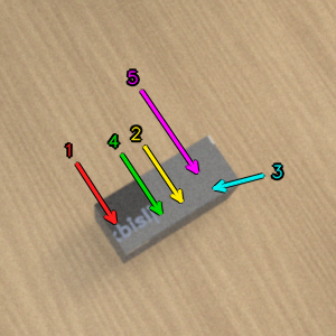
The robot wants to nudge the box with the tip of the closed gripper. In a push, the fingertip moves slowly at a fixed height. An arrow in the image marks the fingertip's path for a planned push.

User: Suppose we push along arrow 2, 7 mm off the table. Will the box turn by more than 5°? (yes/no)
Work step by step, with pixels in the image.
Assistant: The push goes from (145, 147) to (181, 200).
In the image, it goes mostly down.
The center of mass is at (164, 201). Projected to the push's height, it's at (162, 205).
The push's line passes right of the center of mass.
Pushing down, right of the center of mass, turns it clockwise.
Answer: yes
